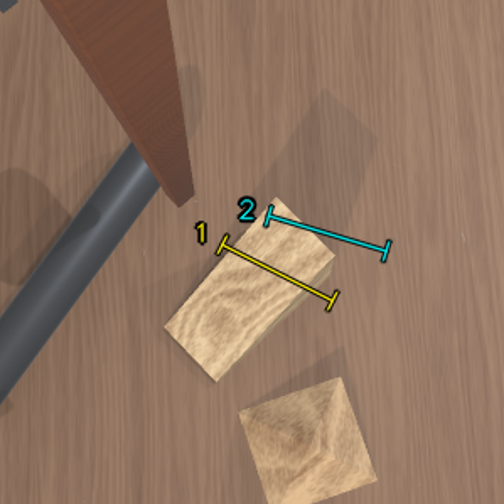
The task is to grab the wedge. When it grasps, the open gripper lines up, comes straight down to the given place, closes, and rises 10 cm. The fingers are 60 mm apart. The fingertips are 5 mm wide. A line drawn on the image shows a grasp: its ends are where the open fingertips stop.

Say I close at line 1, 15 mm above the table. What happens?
It's held firmly, and lifts cleanly.
